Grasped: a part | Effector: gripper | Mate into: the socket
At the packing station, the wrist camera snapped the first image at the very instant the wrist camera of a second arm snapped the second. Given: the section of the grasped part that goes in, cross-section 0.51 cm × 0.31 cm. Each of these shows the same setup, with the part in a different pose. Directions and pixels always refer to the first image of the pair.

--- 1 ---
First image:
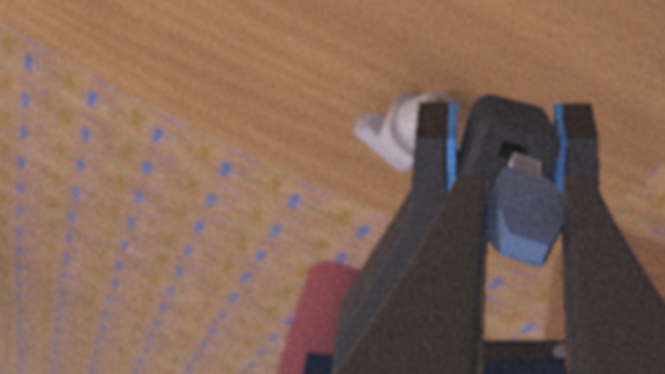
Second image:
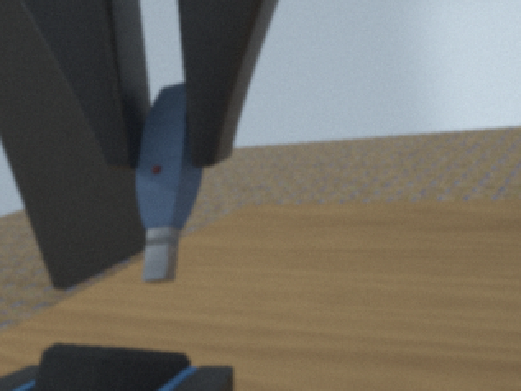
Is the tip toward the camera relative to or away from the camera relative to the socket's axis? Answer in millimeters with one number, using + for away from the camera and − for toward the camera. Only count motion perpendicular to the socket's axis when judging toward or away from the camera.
-2

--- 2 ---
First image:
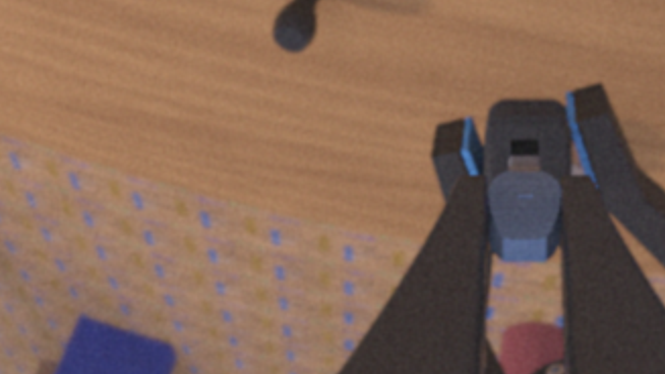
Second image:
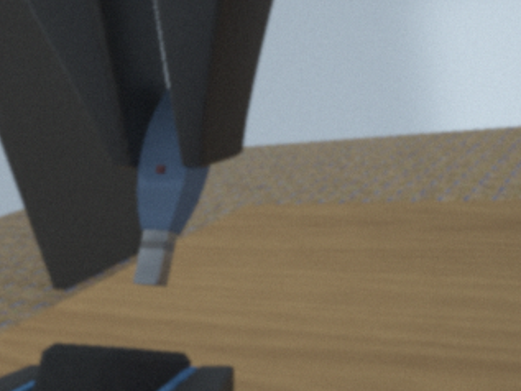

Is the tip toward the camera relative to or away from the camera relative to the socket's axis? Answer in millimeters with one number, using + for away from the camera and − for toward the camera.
0

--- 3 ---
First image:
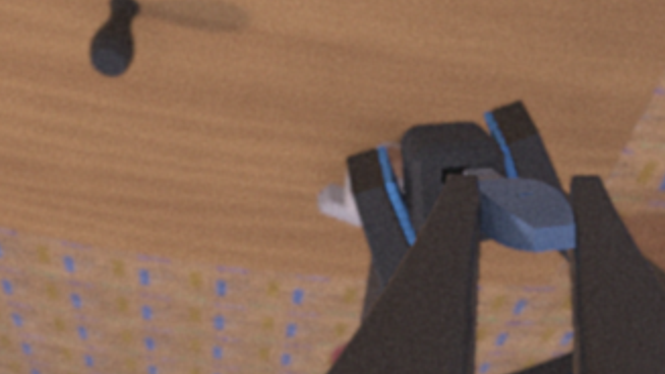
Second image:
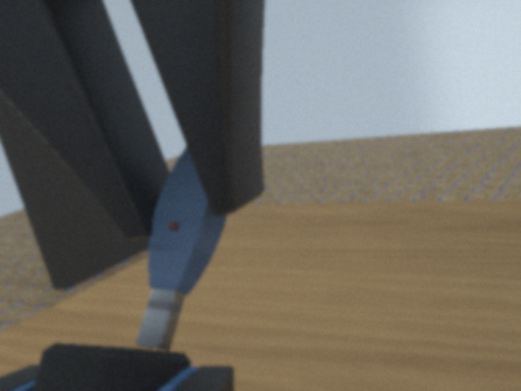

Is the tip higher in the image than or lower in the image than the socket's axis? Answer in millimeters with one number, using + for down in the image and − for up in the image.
0
